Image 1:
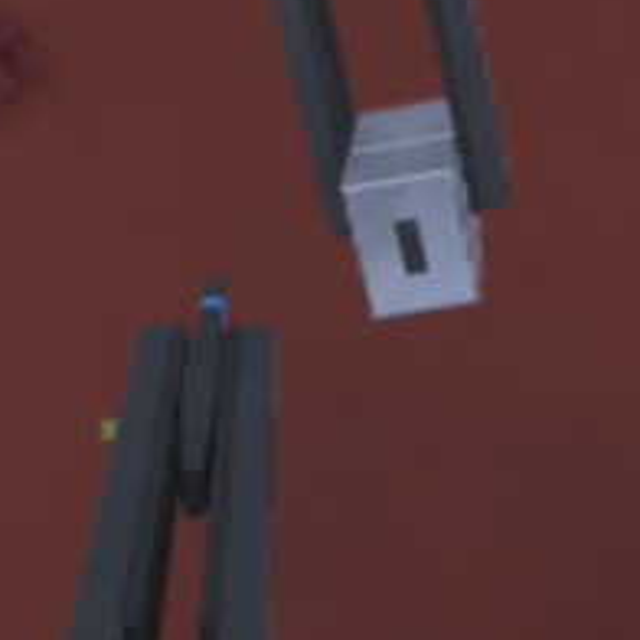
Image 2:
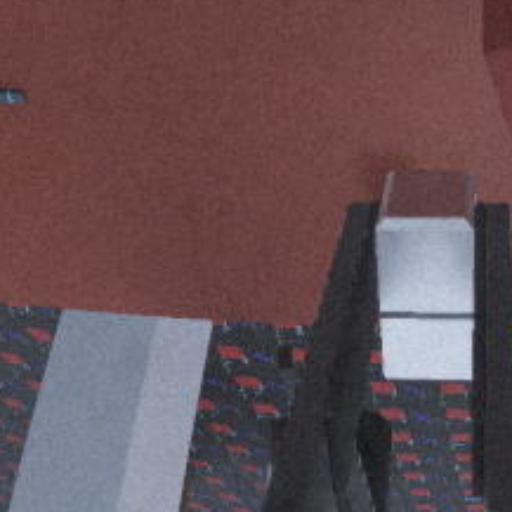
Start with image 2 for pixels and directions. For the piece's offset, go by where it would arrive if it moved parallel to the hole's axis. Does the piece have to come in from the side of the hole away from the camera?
Yes
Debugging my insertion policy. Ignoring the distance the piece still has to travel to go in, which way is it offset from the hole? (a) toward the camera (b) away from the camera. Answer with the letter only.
b
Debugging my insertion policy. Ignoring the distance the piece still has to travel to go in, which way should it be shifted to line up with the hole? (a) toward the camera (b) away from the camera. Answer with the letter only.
a
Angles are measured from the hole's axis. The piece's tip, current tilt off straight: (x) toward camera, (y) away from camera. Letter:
y
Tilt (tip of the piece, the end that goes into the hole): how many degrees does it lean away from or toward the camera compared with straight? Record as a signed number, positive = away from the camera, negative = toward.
2°
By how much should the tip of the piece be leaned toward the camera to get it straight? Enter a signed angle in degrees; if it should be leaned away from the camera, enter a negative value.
2°
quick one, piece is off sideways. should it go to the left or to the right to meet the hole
to the right
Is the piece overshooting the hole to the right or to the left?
left
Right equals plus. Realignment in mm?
20.5 mm
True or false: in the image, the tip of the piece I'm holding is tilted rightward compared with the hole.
False
